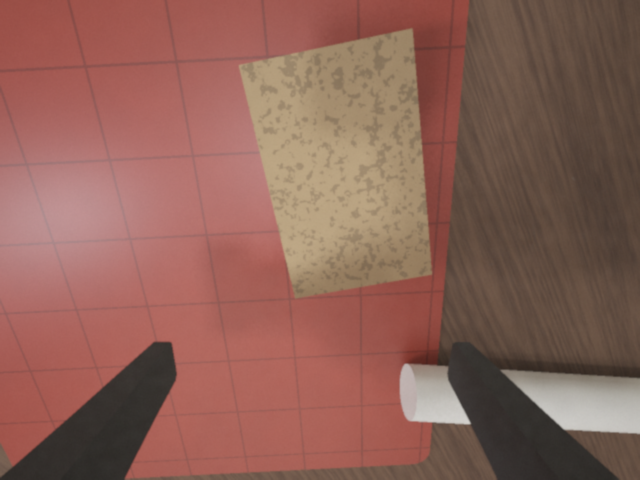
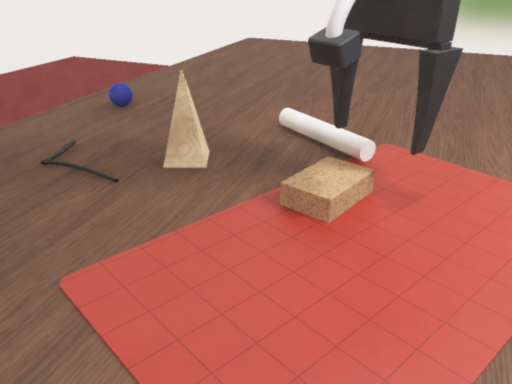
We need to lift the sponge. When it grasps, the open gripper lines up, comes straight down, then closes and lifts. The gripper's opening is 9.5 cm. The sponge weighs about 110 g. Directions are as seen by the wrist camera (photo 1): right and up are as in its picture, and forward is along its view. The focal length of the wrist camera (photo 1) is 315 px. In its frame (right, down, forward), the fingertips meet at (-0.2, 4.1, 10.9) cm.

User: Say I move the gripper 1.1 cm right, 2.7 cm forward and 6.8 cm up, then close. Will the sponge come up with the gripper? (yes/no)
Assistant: yes

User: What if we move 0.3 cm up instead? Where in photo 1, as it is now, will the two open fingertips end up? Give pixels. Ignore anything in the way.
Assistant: (174, 349) and (449, 349)

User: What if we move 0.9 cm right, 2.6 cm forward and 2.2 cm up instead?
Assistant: (225, 283) and (446, 284)
